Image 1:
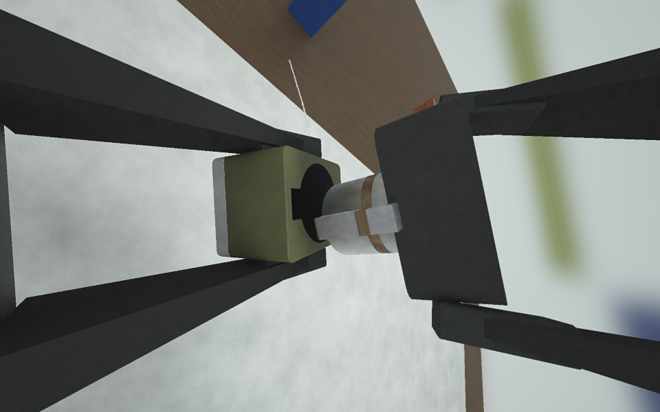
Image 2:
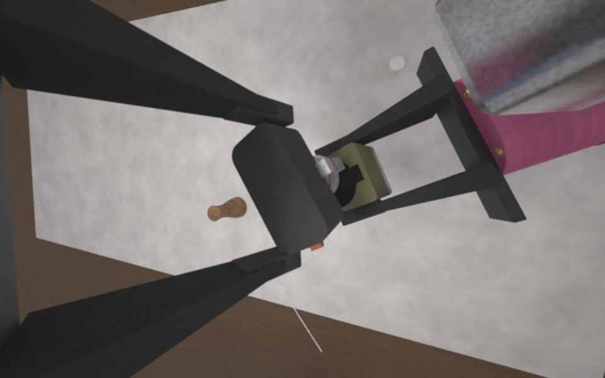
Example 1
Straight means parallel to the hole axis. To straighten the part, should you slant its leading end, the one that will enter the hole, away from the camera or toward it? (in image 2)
toward

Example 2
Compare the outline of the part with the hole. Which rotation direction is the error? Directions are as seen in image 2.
Counterclockwise

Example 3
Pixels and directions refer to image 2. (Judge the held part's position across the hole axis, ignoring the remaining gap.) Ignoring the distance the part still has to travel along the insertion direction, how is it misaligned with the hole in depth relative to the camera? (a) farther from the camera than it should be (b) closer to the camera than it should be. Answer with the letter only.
a

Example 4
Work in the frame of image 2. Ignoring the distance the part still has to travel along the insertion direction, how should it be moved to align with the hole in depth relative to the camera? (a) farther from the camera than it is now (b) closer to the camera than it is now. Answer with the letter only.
b

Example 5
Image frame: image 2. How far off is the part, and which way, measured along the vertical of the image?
5.7 mm toward the top

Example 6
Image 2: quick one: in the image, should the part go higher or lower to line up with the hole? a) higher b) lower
b

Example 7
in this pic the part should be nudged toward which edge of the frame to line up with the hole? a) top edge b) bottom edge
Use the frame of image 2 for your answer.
b

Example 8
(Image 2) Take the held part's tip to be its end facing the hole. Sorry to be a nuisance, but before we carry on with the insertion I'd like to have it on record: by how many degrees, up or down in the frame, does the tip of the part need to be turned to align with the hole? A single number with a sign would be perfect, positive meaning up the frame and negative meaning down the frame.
-5°
